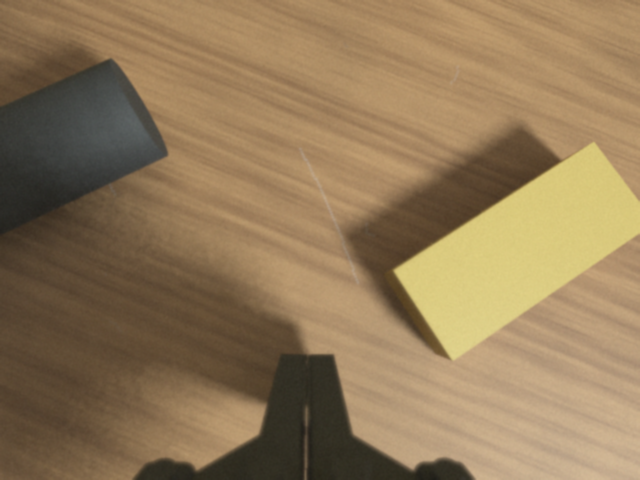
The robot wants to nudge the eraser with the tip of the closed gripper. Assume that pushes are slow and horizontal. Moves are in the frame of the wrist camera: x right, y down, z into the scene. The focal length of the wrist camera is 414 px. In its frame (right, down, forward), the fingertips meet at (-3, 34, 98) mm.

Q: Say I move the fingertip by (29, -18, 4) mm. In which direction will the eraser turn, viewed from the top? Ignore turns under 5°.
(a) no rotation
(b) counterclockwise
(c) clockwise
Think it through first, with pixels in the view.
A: The push goes from (306, 385) to (426, 306).
In the view, it goes mostly right.
The center of mass is at (513, 249).
The push's line passes through the center of mass.
Pushing right, through the center of mass, slides it with almost no turn.
Answer: a

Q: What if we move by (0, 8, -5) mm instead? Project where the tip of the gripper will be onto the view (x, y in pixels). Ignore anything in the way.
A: (306, 430)
